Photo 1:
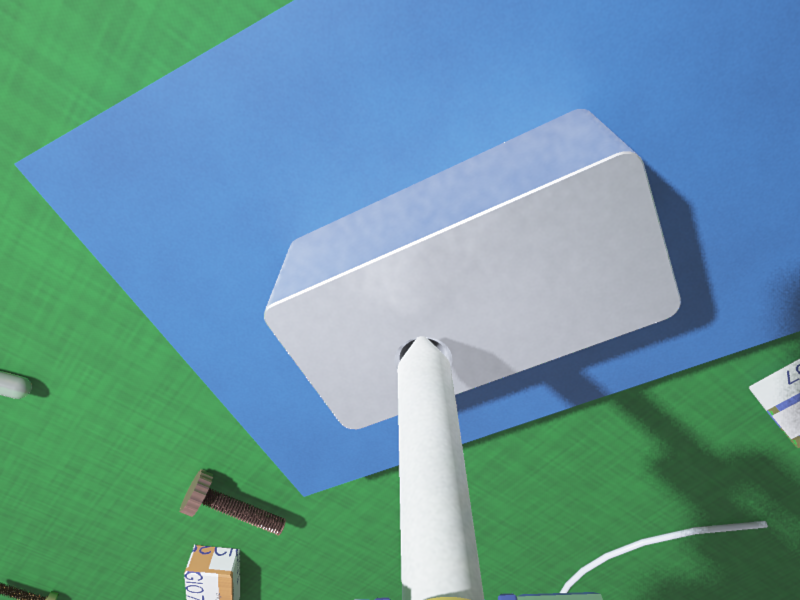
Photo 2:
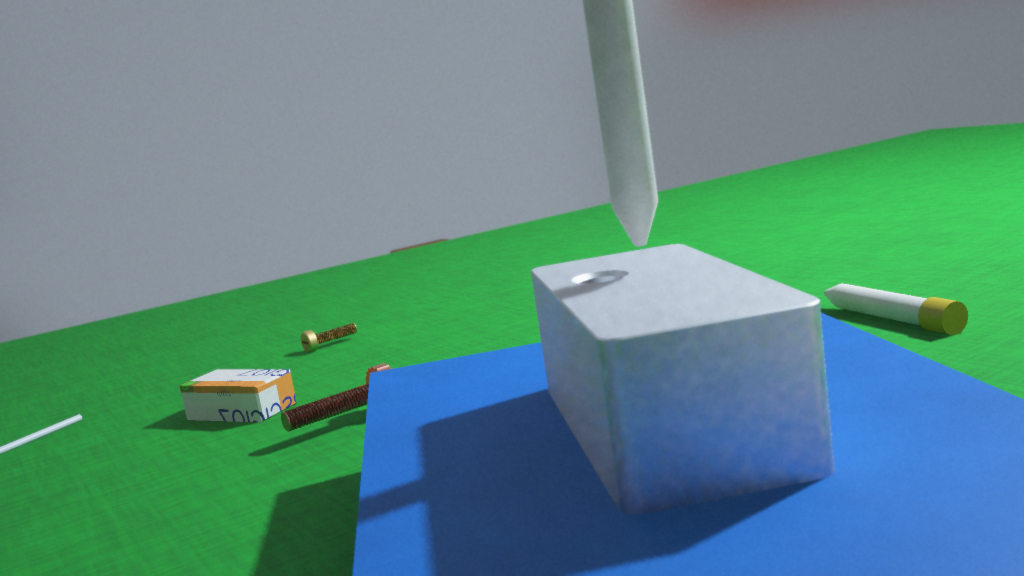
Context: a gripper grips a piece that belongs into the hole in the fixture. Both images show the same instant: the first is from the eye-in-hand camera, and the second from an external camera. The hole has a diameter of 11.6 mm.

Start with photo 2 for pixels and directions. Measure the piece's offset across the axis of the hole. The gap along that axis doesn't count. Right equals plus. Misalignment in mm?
10.5 mm
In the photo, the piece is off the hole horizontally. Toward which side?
The right side
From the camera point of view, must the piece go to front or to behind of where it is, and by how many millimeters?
To behind, 1.8 mm
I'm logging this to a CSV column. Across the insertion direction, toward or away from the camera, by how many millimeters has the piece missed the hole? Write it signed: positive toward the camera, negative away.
1.8
